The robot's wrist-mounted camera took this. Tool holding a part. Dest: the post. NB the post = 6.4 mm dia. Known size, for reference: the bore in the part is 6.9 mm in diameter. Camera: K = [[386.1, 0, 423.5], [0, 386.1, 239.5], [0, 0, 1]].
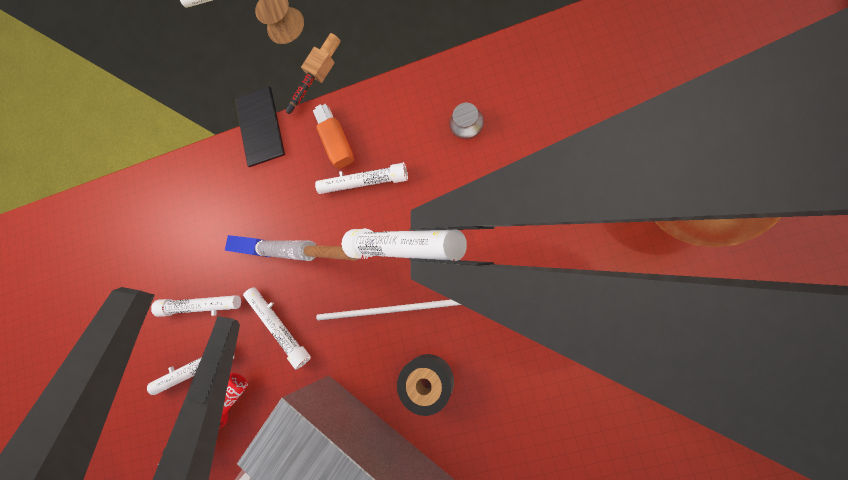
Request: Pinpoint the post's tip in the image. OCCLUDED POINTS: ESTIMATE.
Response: (354, 253)
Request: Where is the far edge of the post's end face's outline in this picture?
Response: (360, 253)
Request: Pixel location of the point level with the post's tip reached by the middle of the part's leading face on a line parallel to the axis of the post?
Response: (354, 243)
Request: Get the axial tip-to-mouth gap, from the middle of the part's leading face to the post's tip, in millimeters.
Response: 0 mm
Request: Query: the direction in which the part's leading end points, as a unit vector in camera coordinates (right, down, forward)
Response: [-0.61, 0.00, 0.79]
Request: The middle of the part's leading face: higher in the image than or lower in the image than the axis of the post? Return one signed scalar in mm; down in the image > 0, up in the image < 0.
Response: -5
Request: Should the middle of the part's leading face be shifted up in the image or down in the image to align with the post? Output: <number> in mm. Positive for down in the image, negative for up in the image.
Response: 5
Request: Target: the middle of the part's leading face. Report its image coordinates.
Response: (354, 243)
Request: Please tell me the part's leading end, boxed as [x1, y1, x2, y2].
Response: [341, 229, 367, 258]
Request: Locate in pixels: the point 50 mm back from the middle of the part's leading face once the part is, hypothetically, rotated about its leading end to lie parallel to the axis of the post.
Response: (419, 244)
